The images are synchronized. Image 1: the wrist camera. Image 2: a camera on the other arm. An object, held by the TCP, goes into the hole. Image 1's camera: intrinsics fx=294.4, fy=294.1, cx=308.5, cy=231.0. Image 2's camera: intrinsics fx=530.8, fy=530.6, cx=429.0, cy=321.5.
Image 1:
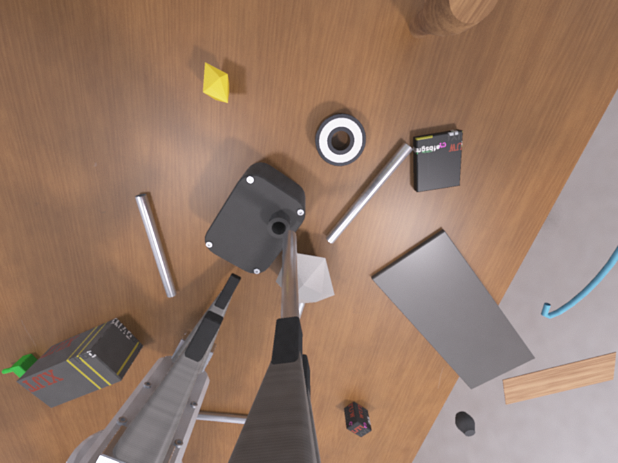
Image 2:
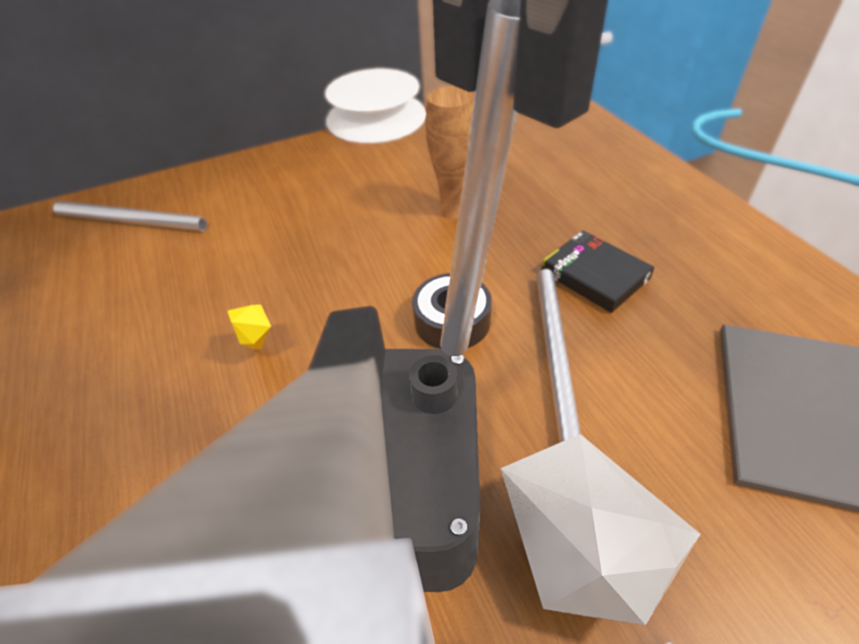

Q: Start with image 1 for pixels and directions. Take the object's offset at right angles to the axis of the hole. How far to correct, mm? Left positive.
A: 6.9 mm

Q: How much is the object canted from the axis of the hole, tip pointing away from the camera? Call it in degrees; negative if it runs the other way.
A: -7

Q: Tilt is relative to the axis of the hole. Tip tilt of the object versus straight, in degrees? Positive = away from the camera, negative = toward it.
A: -7°

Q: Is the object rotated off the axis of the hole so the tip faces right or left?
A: Left

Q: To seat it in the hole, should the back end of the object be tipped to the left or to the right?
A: left
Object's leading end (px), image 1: (289, 235)
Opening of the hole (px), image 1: (278, 228)
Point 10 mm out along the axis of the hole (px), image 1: (277, 235)
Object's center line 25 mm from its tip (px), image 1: (289, 263)
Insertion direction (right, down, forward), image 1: [-0.01, -0.42, 0.91]
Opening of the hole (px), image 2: (433, 374)
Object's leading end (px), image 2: (454, 345)
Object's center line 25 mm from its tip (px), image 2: (464, 284)
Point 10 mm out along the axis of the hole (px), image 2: (431, 351)
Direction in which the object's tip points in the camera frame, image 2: [-0.06, 0.61, 0.79]
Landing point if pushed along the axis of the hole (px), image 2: (454, 364)
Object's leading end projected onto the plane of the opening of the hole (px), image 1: (290, 229)
